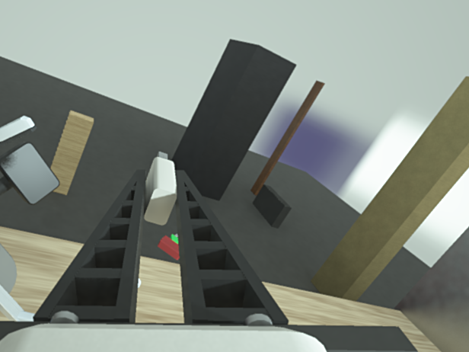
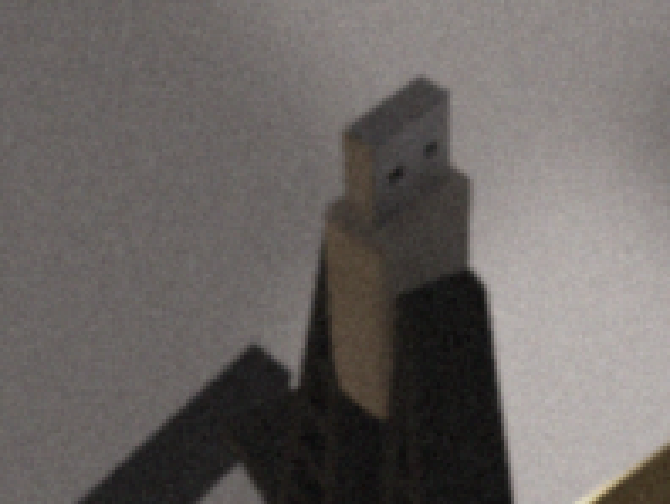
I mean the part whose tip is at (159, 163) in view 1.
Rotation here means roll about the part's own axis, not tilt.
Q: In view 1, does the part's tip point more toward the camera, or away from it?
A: Away
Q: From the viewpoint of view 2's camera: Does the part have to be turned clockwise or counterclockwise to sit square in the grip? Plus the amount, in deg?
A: 18° clockwise
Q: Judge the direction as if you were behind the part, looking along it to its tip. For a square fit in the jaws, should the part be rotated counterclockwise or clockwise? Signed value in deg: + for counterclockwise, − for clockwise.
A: 18
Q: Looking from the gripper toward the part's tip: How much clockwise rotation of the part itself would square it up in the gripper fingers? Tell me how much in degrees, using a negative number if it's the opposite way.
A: -18
